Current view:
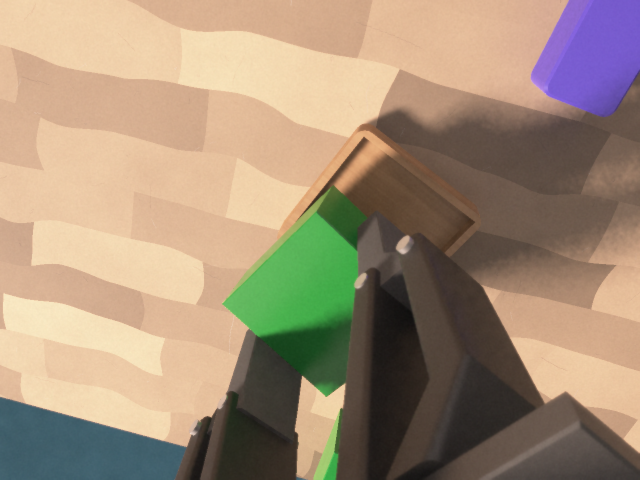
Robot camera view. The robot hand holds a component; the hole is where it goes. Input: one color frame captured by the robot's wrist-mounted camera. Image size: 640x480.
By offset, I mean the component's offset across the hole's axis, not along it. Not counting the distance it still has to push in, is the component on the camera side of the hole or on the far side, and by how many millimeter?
On the far side, 16 mm.

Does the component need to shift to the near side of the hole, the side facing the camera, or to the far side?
near

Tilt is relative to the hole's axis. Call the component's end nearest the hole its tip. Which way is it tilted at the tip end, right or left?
right

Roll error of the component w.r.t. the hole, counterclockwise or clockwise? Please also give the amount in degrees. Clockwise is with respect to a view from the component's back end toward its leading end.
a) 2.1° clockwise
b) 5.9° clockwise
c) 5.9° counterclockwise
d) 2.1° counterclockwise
b

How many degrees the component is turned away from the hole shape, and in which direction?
5.9° clockwise

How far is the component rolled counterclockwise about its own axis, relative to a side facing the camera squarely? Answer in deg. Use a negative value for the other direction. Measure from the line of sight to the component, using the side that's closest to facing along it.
-23.2

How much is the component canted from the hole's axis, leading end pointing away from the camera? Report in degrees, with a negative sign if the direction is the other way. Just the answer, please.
2.2

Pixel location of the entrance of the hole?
x=375, y=230

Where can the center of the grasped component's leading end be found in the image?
x=337, y=274

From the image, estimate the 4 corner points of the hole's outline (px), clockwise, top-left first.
x=363, y=136, x=475, y=222, x=385, y=311, x=282, y=238

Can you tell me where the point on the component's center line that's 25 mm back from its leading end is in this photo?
x=322, y=308

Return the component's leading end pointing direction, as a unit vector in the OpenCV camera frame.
[0.21, -0.39, 0.89]

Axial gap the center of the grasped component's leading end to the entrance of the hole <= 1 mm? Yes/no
no

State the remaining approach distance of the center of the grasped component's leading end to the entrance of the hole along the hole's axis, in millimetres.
9 mm

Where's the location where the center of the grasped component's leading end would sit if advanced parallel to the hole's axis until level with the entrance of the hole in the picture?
x=339, y=262

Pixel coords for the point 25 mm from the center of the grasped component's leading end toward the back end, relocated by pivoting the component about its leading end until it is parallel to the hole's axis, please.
x=328, y=312

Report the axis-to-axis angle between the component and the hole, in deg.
5.3°
